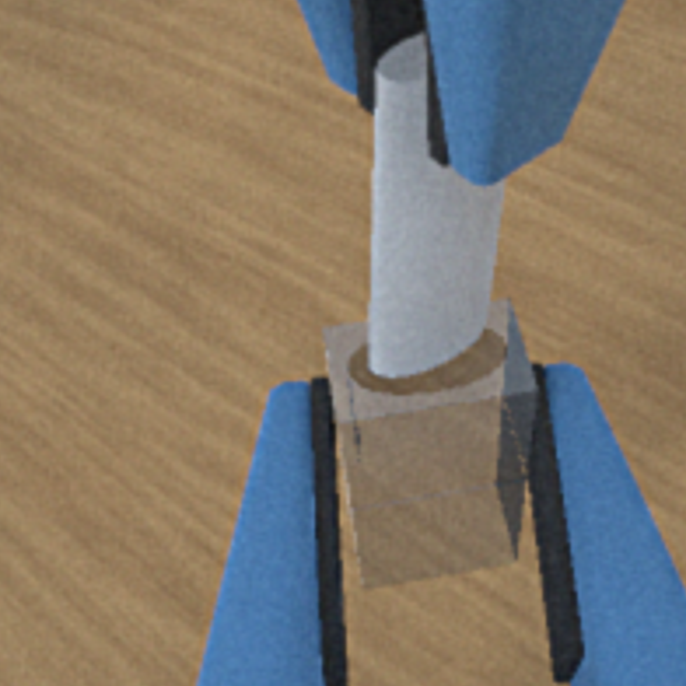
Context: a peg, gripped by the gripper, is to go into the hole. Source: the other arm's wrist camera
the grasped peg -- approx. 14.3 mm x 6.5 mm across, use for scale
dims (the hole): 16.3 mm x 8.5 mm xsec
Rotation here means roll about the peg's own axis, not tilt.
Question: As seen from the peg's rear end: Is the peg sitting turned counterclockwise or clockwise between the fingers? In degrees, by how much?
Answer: clockwise, 3°
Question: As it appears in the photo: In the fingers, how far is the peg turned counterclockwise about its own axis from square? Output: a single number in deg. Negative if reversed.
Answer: -3
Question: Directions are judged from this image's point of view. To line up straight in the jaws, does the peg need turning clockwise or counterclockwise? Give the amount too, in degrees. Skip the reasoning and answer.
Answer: counterclockwise, 3°
